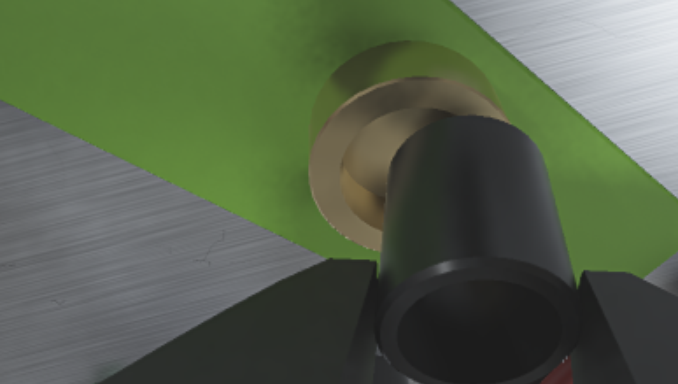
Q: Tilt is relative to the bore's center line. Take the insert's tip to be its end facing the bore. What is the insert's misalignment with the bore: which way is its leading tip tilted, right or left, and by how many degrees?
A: Right, 8 degrees
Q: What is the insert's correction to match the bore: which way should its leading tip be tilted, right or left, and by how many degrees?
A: Left, 8 degrees
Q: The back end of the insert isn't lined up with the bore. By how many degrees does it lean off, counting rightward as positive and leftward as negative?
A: -8°
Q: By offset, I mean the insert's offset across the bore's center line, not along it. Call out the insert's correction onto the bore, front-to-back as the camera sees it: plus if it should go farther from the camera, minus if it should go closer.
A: +1.4 mm
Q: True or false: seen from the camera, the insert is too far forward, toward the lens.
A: True
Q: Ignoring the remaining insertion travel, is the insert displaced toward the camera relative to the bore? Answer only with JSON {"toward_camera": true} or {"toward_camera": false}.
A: {"toward_camera": true}
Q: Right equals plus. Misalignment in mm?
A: 7.8 mm
